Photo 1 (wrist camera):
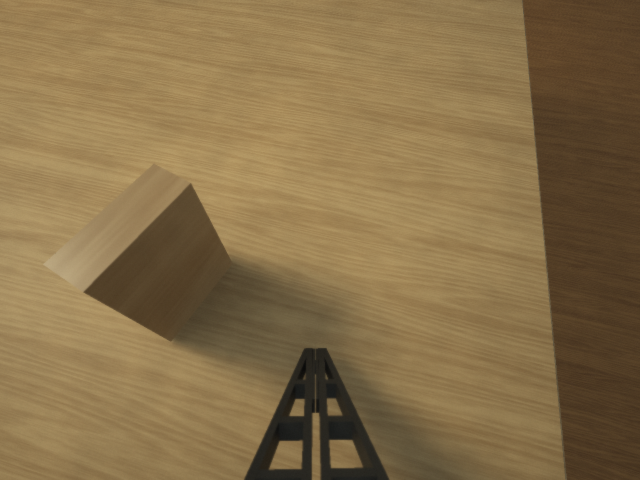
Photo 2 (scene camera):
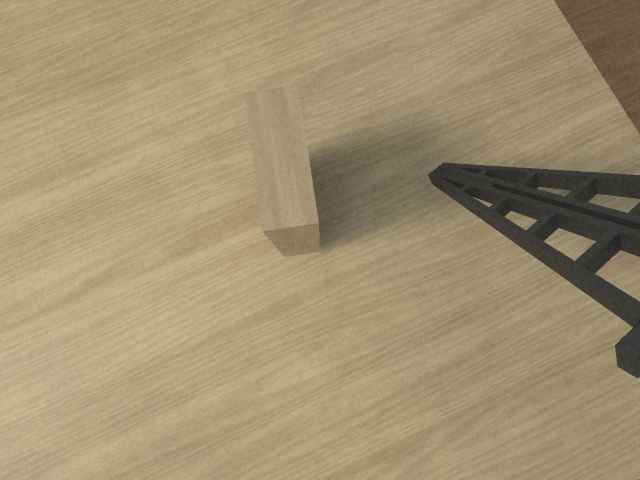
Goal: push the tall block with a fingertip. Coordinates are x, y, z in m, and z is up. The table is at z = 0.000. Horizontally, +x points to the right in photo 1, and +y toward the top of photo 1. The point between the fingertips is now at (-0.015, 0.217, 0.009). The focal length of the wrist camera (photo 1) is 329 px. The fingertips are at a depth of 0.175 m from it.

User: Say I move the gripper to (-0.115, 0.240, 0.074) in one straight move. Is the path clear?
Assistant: No

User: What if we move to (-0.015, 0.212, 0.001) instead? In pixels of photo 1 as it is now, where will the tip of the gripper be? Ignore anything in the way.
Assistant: (315, 365)

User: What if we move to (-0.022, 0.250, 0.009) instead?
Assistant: (304, 294)

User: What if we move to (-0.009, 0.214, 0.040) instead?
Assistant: (328, 347)
